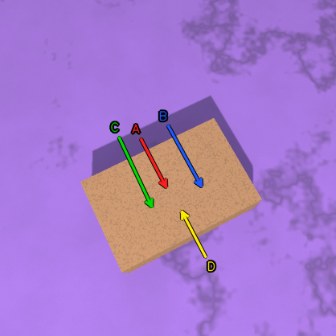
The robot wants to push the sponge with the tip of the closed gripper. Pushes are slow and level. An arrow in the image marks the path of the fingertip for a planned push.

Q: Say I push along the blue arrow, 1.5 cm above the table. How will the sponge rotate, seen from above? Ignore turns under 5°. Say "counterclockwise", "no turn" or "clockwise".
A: clockwise
